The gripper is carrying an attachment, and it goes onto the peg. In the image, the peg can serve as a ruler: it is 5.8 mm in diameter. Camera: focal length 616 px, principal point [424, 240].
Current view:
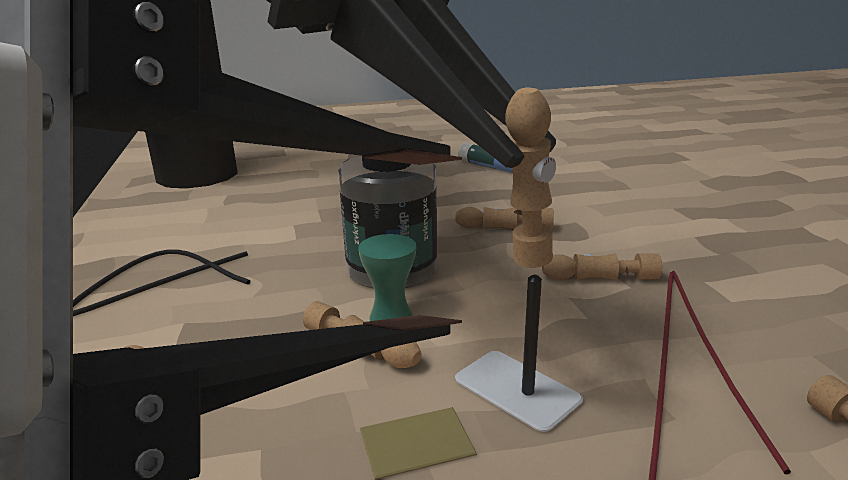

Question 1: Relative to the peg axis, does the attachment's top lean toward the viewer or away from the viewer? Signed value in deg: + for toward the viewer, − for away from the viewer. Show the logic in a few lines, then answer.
If it were straight, the attachment would be seen about 64° from end-on
It's seen about 58° from end-on
Its top leans 64 - 58 = 6° toward the viewer, so its leading end points away from the viewer
Answer: +6
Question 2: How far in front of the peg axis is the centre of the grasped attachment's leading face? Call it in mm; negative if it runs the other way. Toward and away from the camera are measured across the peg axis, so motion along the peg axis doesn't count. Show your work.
Leading end at [533, 257], peg at [535, 276]
Gap along the axis ≈ 7.3 mm
Pushed straight on, it lands at [532, 273]
Its miss has a component of 2.9 px away from the viewer
Scale that way ≈ 1.11 px/mm
Offset = 2.9 / 1.11 = 2.6 mm
Answer: -2.6
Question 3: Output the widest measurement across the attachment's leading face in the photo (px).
39
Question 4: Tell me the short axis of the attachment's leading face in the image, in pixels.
20
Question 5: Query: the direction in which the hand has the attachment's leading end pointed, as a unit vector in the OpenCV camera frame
[0.12, 0.86, 0.49]
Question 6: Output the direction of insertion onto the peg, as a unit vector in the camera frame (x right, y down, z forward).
[0.02, 0.91, 0.42]
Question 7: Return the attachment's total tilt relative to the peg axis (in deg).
7
